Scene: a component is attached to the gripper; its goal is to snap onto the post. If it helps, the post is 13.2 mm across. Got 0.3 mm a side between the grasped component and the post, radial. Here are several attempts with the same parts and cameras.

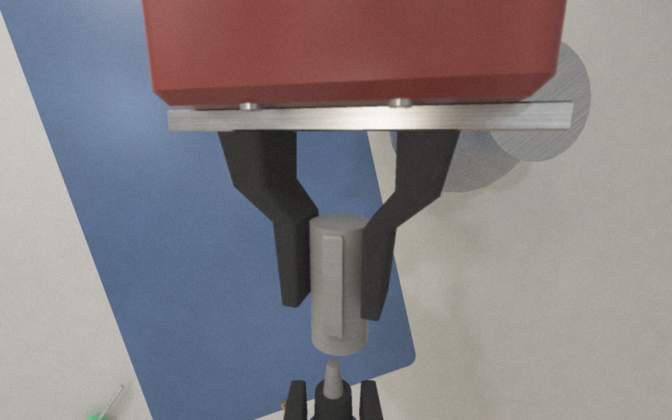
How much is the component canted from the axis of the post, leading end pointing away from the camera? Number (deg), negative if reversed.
0.0
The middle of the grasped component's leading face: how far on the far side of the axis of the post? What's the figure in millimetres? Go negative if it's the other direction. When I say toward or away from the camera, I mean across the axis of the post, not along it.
0.3
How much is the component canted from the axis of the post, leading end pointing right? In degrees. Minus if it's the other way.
0.0
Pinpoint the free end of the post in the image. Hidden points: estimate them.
(333, 363)
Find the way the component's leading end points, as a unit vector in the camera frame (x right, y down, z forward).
[0.00, 0.97, 0.23]

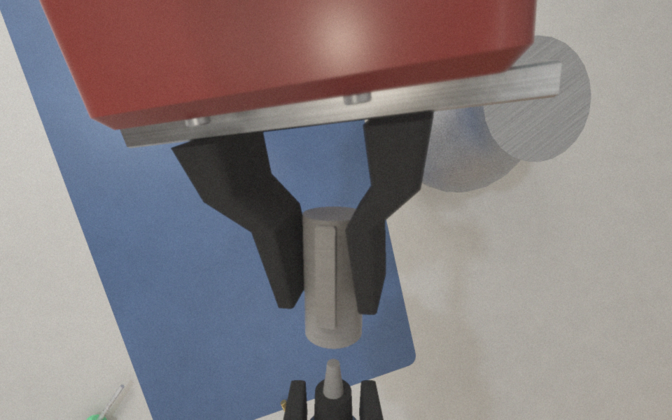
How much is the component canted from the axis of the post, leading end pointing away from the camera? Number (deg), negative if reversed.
-0.2
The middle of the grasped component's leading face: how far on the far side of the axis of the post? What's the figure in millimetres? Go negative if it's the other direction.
0.0
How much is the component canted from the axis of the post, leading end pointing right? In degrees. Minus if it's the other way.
0.0
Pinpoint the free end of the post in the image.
(333, 363)
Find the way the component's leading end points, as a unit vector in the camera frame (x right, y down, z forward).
[0.00, 0.97, 0.22]

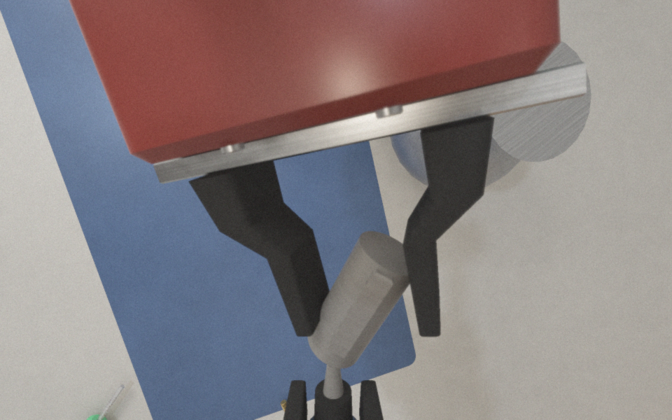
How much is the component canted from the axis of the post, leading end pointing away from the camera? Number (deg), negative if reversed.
14.4
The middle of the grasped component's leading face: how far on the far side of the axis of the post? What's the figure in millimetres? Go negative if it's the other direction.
0.2
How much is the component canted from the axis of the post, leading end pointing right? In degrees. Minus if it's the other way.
-23.1
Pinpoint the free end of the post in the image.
(333, 363)
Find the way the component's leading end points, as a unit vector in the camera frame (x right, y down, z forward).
[-0.39, 0.82, 0.43]
